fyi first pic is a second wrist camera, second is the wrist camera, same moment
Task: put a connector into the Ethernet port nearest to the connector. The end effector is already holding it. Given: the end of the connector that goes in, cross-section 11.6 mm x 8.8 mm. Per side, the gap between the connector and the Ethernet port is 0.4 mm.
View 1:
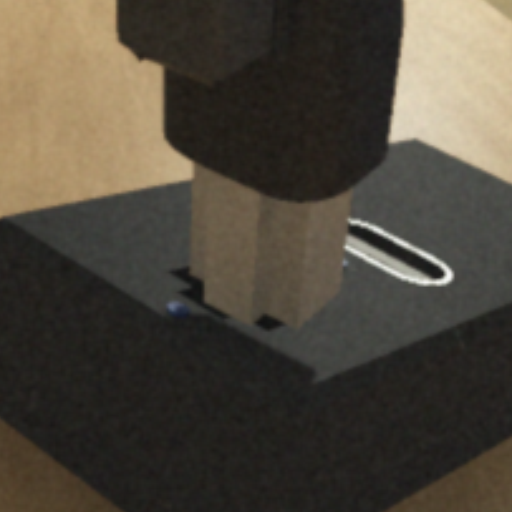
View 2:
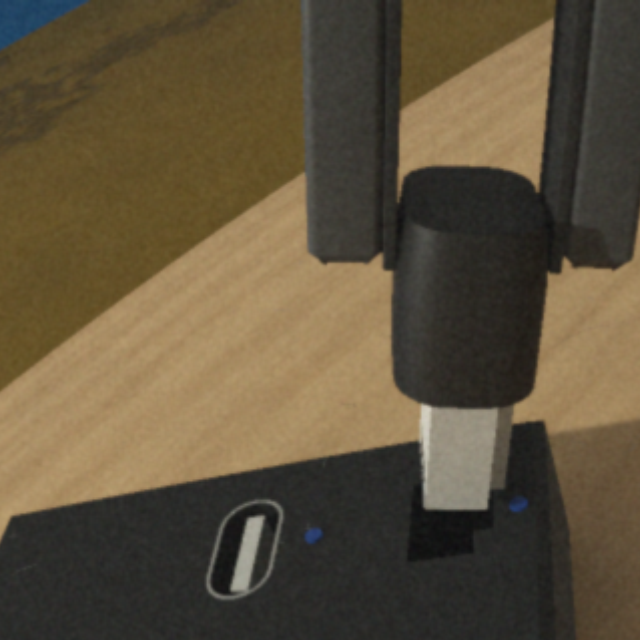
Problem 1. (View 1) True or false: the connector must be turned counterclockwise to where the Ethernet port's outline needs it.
False

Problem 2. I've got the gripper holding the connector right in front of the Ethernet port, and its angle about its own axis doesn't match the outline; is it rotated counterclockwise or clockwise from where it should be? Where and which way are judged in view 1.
It's rotated 6° counterclockwise from where it should be.

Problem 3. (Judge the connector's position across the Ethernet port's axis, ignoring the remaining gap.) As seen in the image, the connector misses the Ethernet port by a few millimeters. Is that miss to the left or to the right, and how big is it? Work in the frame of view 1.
To the right, 2 mm

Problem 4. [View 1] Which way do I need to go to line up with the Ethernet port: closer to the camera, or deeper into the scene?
Deeper into the scene.

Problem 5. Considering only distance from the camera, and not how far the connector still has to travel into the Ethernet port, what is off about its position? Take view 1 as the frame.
It is too close to the camera

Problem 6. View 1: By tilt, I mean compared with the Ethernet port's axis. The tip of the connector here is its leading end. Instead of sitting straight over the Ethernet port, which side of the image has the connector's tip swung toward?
Right

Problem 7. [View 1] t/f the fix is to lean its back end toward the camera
false

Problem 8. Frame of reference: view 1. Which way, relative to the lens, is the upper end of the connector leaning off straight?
Toward the lens

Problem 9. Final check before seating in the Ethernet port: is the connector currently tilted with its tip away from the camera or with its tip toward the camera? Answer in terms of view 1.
It is tilted with its tip 16° away from the camera.
